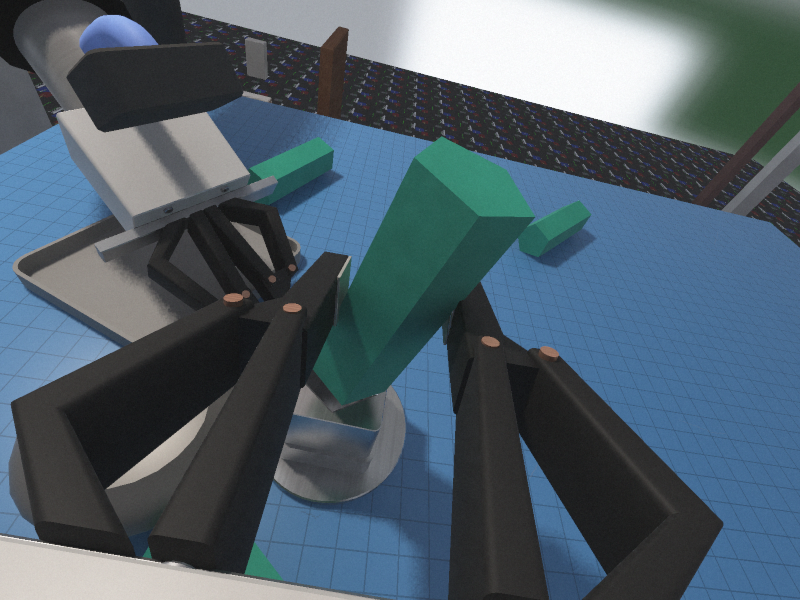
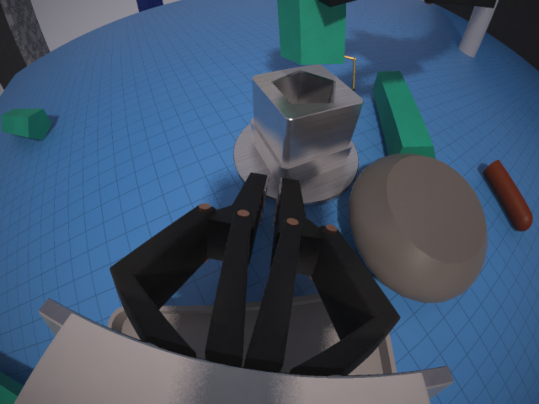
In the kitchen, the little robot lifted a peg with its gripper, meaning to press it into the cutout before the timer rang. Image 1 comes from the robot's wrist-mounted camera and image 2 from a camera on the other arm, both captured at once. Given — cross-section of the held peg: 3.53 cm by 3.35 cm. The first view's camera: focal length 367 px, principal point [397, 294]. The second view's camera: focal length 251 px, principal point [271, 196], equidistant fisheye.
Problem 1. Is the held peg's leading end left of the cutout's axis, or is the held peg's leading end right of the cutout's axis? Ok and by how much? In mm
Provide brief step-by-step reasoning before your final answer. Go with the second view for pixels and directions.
Lower end at [314, 56], cutout at [306, 86]
Gap along the axis ≈ 16.2 mm
Pushed straight in, it lands at [311, 81]
Its miss has a component of 3.9 px right
Scale that way ≈ 1.78 px/mm
Offset = 3.9 / 1.78 = 2.2 mm
Answer: right, 2.2 mm

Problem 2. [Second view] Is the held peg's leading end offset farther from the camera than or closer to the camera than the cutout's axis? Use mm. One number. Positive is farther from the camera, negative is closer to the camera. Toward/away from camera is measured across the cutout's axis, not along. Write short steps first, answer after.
The second view: lower end at [314, 56], cutout at [306, 86]
The first view: lower end at [351, 368], cutout at [341, 375]
Let g be the gap along the axis, d the offset away from the second view's camera, and s the offset to the right in the second view
s ≈ 2.2 mm
In the second view it looks 17.1 mm out along the axis: 0.86 g + 0.51 d = 17.1
In the first view it looks 3.7 mm out along the axis: 0.52 g - 0.53 d - 0.67 s = 3.7
Solving: g = 16.2 mm, d = 6.2 mm
Answer: 6.2

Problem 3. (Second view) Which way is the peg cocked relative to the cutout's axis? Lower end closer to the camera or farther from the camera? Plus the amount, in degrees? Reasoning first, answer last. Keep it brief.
If it were straight, the peg would be seen about 66° from end-on
It's seen about 76° from end-on
Its top leans 76 - 66 = 10° farther from the camera, so its lower end points closer to the camera
Answer: closer, 10 degrees

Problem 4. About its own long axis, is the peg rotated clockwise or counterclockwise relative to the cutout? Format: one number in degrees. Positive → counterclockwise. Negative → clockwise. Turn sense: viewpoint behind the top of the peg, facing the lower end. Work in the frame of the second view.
0
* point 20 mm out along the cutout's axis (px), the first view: [346, 352]
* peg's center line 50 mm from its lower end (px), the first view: [395, 301]
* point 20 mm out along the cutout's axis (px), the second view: [310, 54]
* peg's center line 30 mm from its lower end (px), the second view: [314, 3]
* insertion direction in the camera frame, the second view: [-0.02, 0.55, 0.83]
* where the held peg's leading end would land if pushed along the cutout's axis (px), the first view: [347, 386]

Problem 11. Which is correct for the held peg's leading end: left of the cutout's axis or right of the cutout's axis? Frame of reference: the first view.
right

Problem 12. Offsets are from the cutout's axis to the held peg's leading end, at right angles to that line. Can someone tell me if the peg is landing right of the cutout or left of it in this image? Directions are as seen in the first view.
It's landing right of it.
